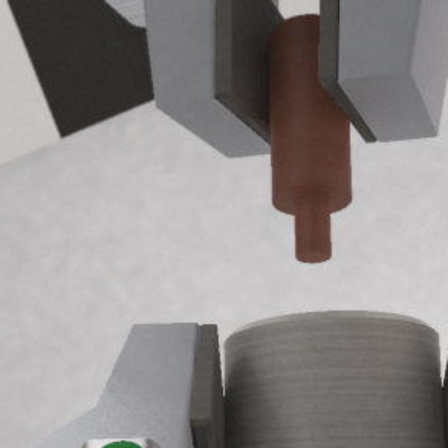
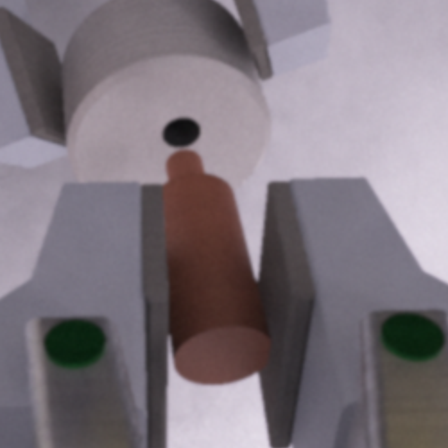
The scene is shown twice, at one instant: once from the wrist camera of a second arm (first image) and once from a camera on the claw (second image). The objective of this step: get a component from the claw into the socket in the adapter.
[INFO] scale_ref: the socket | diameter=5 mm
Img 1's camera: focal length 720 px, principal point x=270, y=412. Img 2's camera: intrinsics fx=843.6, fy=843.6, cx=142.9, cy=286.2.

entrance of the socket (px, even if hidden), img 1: x=314, y=333
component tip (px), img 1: x=313, y=257
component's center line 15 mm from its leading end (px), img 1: x=310, y=139
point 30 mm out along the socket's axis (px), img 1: x=307, y=102
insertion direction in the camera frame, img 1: [0.02, 0.99, -0.12]
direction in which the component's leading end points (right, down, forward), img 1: [0.02, 0.99, -0.11]
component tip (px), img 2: x=183, y=162
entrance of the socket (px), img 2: x=181, y=132
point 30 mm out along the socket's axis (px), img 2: x=220, y=320
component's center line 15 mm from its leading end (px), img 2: x=202, y=257
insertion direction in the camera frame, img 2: [-0.11, -0.77, 0.63]
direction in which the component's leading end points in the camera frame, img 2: [-0.11, -0.76, 0.64]
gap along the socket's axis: 9 mm
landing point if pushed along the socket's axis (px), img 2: x=174, y=116
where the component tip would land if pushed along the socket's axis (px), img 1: x=315, y=327

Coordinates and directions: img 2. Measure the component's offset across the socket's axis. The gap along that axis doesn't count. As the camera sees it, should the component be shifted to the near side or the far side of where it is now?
the far side

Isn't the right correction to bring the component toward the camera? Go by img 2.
No

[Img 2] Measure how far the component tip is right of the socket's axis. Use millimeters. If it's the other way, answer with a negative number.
0

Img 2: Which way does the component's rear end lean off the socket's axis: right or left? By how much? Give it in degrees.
0°

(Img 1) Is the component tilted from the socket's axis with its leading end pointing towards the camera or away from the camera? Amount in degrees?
0°
